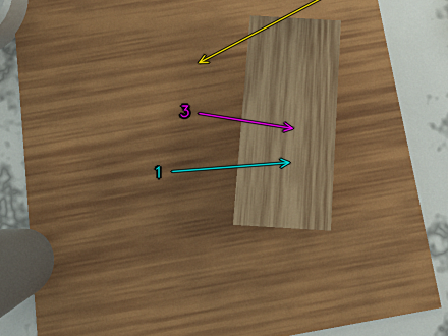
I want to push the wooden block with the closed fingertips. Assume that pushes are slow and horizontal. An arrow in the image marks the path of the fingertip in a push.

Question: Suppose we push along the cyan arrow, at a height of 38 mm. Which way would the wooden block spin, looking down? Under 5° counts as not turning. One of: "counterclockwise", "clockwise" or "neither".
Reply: counterclockwise
